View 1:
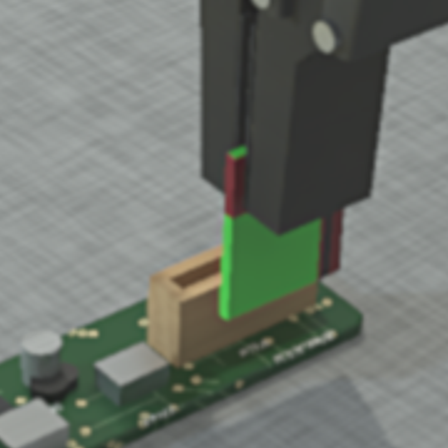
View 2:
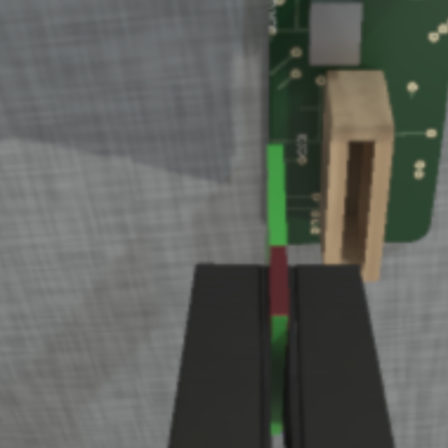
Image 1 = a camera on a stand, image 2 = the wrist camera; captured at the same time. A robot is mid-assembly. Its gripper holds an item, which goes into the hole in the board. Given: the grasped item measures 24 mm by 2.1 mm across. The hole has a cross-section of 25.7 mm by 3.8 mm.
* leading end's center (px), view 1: [280, 293]
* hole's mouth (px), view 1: [235, 257]
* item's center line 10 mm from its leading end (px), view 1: [283, 244]
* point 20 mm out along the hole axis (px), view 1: [240, 159]
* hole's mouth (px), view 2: [356, 209]
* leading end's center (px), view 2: [273, 209]
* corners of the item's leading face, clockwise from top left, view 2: [267, 144], [282, 144], [278, 267], [265, 267]
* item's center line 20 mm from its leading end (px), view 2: [275, 309]
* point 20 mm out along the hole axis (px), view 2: [368, 308]
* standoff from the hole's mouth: 0.1 mm
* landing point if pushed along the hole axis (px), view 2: [273, 208]
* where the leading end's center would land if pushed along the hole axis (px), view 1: [280, 293]
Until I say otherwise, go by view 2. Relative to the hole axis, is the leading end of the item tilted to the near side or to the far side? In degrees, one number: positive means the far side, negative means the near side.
0.0
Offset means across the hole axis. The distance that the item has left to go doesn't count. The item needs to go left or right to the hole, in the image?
Right
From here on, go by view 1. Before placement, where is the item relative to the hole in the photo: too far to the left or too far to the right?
It's too far to the right.
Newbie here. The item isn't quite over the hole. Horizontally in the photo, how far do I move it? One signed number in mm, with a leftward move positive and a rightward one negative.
+7.8 mm
